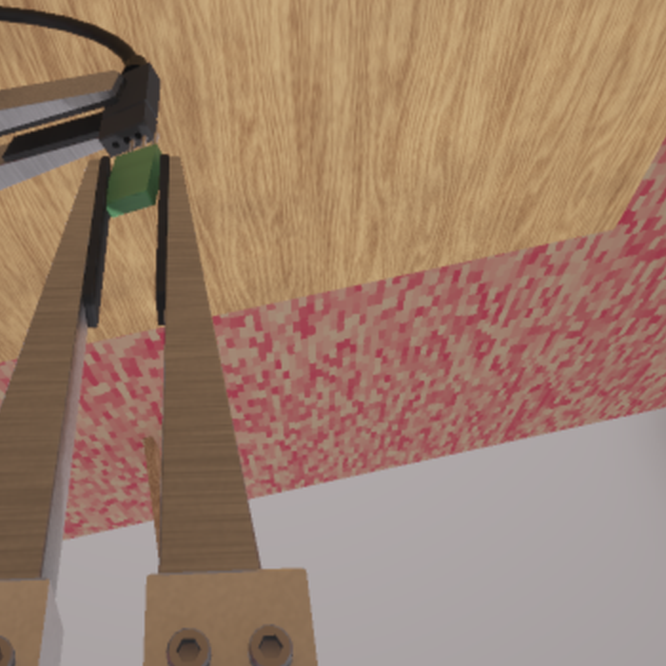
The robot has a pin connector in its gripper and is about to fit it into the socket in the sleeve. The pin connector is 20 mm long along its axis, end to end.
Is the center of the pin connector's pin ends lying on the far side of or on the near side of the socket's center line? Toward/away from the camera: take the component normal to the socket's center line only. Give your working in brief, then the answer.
Tip at (144, 137), socket at (126, 140)
Gap along the axis ≈ 1.6 mm
Pushed straight in, it lands at (145, 133)
Its miss has a component of 9.8 px to the near side
Scale that way ≈ 4.16 px/mm
Offset = 9.8 / 4.16 = 2.4 mm
Final answer: Near side
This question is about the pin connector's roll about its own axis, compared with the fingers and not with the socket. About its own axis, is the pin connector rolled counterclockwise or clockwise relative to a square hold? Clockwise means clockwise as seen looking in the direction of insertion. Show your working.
Across its tip, its midline runs from (131, 142) to (158, 133)
Square in the fingers, that would run from (129, 137) to (160, 138)
So it's rolled about 23° counterclockwise
Final answer: Counterclockwise
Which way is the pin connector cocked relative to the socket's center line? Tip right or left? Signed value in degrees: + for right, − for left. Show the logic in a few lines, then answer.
Tip at (144, 137)
20 mm back along its center line: (128, 204)
If it were straight, that would be at (137, 204)
The difference has a component of 9.0 px left
At about 5.77 px/mm, that's 9.0 / 5.77 = 1.6 mm
Its back end leans asin(1.6 / 20) = 5° that way, so its tip points right
Final answer: 5
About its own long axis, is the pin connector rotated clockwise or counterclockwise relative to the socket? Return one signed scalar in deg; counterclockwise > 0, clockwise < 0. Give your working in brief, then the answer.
Across its tip, its midline runs from (131, 142) to (158, 133)
Matched to the socket, that would run from (131, 142) to (158, 132)
So it's rolled about 2° clockwise
Final answer: -2
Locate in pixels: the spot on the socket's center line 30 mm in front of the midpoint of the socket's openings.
(113, 245)
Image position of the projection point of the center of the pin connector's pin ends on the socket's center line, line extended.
(126, 145)
